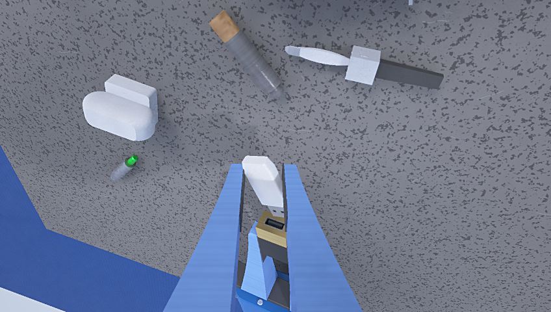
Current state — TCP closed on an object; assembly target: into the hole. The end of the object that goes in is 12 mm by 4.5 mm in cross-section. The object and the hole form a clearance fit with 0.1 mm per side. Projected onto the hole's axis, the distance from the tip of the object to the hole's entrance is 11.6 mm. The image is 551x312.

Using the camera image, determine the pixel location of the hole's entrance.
(274, 223)

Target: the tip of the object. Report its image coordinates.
(282, 214)

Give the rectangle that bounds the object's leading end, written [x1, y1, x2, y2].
[273, 210, 292, 218]

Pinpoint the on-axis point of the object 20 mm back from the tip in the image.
(271, 193)

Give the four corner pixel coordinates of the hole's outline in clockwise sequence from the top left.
(267, 217), (284, 223), (282, 230), (264, 223)

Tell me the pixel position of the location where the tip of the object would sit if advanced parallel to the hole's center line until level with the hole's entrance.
(283, 224)

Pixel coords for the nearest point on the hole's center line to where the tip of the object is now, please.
(273, 214)

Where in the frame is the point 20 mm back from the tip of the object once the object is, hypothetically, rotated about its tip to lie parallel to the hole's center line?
(281, 195)

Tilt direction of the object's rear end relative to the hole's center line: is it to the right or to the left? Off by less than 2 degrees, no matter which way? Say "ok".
Left

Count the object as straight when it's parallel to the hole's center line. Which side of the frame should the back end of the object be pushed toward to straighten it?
Right

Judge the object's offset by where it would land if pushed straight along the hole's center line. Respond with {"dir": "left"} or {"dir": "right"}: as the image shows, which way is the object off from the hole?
{"dir": "right"}

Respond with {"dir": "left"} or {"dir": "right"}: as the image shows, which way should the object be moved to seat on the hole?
{"dir": "left"}

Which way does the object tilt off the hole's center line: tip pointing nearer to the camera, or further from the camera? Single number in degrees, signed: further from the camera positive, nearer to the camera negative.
-10

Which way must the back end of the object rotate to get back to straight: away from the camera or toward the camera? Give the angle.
Toward the camera, 10°

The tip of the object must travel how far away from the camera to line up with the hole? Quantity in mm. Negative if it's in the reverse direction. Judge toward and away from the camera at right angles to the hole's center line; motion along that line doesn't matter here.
1.1

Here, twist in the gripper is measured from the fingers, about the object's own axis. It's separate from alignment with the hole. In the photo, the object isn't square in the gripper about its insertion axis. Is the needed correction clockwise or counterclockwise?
Counterclockwise

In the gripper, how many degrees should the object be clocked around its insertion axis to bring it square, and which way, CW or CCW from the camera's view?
26° CCW

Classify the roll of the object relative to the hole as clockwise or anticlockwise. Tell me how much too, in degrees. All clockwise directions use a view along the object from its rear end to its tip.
Anticlockwise, 2 degrees
